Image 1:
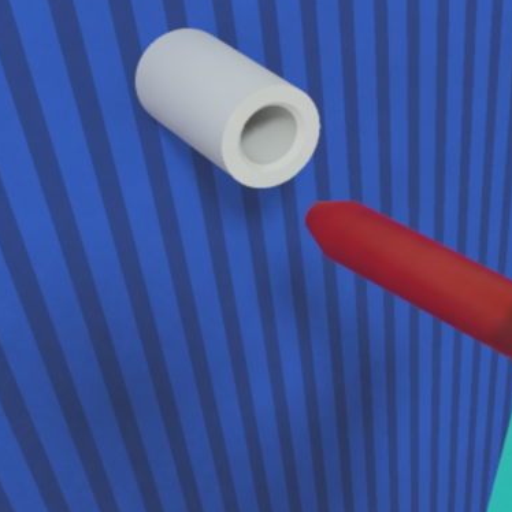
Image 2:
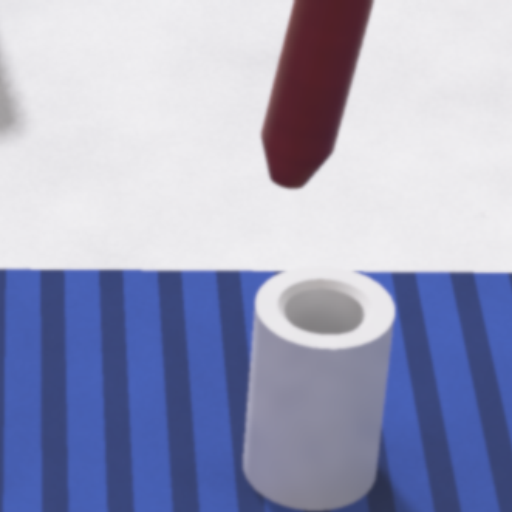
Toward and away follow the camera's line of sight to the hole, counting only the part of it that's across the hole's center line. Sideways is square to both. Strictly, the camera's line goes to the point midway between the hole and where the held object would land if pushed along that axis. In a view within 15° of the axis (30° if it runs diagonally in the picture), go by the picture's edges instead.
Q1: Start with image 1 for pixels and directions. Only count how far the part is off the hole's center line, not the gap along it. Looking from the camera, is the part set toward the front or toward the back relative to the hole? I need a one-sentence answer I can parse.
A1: It is set toward the front.
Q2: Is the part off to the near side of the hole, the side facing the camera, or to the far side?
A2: near
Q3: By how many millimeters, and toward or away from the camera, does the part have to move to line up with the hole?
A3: 3.1 mm away from the camera.
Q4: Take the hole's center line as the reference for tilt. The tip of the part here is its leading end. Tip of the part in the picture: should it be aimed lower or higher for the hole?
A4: higher
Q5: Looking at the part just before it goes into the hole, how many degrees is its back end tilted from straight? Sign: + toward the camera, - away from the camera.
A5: -5°
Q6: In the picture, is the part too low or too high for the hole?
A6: It's too low in the picture.
